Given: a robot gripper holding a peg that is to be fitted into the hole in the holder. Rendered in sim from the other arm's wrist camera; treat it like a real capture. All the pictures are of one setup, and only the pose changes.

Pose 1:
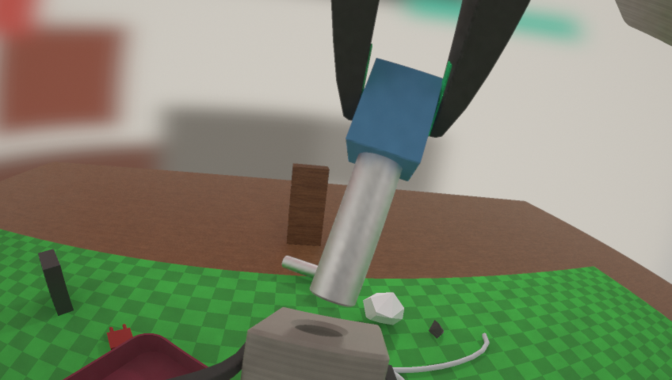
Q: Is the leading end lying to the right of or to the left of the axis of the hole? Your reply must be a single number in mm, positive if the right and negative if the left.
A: 3
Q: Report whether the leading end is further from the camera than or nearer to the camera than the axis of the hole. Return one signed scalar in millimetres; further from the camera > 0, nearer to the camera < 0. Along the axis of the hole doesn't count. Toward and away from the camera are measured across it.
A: 1
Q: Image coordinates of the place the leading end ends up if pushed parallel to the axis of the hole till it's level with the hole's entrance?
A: (326, 328)
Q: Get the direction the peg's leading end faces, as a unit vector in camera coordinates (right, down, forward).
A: [-0.34, 0.93, -0.17]

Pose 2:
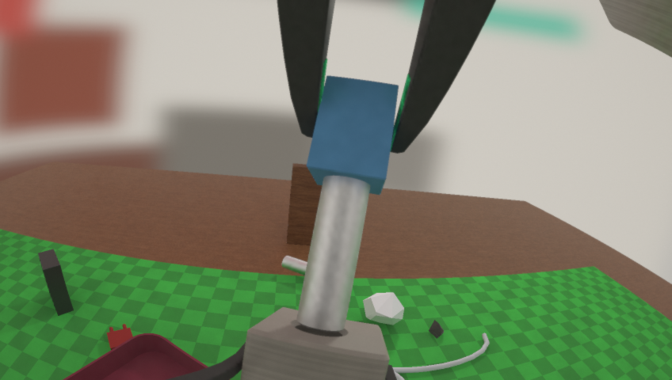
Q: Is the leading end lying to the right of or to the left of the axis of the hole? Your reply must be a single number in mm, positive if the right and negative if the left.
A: 0
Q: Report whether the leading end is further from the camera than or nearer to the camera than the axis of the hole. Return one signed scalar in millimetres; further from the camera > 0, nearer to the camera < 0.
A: 0
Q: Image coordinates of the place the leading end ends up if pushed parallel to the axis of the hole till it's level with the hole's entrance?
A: (319, 327)
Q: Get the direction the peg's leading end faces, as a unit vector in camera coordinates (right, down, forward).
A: [-0.18, 0.96, -0.19]

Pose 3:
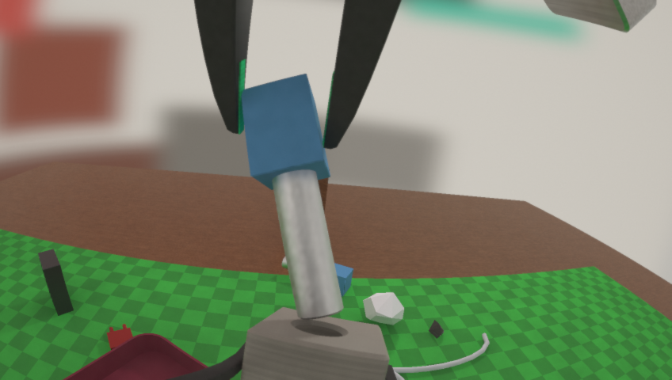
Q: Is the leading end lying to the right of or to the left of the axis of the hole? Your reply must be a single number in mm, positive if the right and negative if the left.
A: 0
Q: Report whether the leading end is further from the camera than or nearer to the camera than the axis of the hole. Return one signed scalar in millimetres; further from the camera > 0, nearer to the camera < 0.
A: 5
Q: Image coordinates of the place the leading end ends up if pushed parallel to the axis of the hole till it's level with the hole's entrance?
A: (319, 324)
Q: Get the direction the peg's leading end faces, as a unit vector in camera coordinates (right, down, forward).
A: [0.20, 0.96, -0.19]
